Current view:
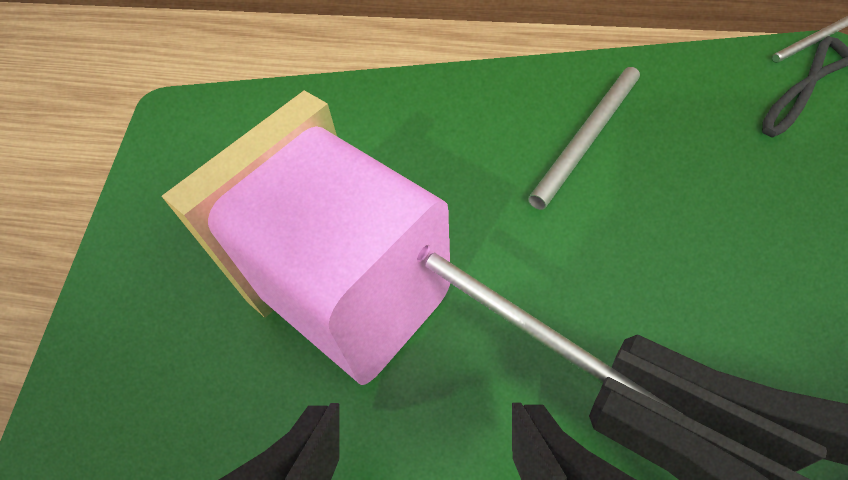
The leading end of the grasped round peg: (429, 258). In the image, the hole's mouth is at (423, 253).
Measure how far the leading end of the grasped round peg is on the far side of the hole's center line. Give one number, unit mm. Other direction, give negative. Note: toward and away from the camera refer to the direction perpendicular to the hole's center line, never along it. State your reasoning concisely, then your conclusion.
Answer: Tip at (429, 258), hole at (423, 253)
Gap along the axis ≈ 2.6 mm
Pushed straight in, it lands at (421, 253)
Its miss has a component of 2.0 px nearer to the camera
Scale that way ≈ 1.47 px/mm
Offset = 2.0 / 1.47 = 1.4 mm
Answer: -1.4
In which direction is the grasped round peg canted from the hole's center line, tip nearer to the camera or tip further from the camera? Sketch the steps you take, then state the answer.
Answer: If it were straight, the grasped round peg would be seen about 69° from end-on
It's seen about 74° from end-on
Its back end leans 74 - 69 = 5° further from the camera, so its tip points nearer to the camera
Answer: Nearer
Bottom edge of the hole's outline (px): (418, 260)
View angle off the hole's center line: 68°
